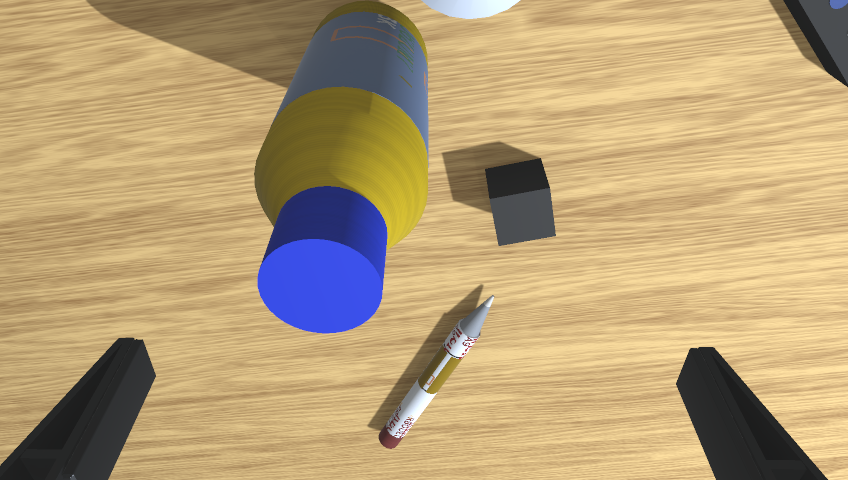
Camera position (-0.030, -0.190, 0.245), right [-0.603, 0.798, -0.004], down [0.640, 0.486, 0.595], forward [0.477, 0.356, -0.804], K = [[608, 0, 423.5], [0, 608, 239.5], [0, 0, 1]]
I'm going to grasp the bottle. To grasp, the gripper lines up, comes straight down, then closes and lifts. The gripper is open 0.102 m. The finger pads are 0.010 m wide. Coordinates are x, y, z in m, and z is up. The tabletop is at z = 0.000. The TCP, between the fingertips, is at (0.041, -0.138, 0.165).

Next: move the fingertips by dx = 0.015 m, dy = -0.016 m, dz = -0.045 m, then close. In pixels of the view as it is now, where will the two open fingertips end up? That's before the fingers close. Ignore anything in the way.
(131, 230) and (534, 237)

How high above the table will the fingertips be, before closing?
0.121 m

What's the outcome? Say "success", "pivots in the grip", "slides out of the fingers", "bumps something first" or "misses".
success
